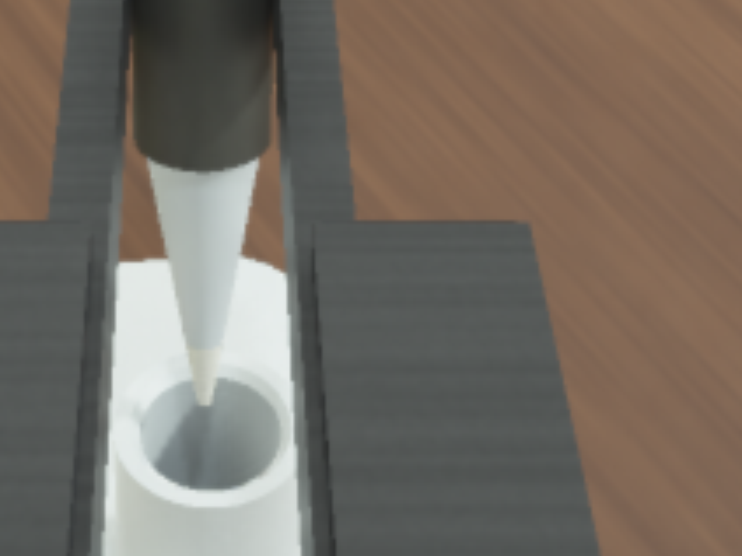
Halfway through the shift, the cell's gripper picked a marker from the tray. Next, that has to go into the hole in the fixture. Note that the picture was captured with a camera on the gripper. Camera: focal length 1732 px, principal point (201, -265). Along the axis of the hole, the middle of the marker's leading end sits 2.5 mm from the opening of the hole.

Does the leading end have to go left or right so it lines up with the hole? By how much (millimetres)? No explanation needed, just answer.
Right, 0.6 mm
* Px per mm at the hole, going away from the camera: 8.4
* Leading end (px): (204, 402)
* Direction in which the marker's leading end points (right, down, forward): [0.01, 0.96, 0.28]
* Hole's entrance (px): (210, 425)
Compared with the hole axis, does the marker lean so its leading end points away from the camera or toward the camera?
Toward
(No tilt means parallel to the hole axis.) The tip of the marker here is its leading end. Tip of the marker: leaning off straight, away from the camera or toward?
Toward
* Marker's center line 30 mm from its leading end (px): (202, 121)
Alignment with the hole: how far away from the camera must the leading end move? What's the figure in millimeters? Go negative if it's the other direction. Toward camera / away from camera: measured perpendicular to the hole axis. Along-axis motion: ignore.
-0.6
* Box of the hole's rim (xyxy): [139, 370, 281, 484]
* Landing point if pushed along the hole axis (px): (204, 420)
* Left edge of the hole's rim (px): (139, 425)
